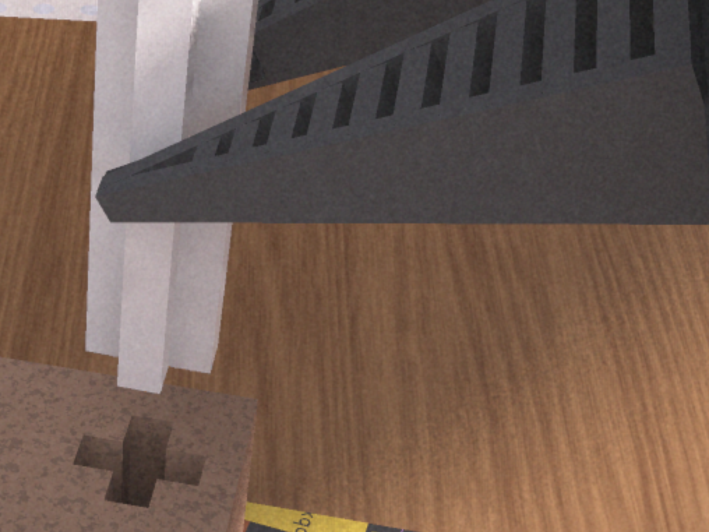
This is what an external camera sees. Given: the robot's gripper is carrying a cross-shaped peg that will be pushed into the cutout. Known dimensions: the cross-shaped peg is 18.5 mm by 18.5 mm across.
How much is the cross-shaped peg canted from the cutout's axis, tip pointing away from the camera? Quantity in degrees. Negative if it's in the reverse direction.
2

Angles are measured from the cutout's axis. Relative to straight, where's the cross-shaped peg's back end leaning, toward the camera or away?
It's leaning toward the camera.

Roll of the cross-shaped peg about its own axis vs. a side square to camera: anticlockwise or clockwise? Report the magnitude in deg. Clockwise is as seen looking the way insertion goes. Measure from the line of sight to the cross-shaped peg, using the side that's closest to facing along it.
clockwise, 9 degrees

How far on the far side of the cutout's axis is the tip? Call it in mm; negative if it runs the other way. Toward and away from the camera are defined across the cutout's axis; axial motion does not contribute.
10

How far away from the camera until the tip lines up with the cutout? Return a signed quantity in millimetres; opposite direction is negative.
-10

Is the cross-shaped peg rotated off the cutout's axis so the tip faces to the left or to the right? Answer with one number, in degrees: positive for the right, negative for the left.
-1
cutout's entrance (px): [139, 460]
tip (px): [151, 354]
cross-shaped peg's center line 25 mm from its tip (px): [162, 215]
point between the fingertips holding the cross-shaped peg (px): [128, 144]
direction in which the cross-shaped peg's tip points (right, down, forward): [-0.03, 0.70, 0.72]
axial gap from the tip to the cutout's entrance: 12 mm
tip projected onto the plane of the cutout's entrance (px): [148, 412]
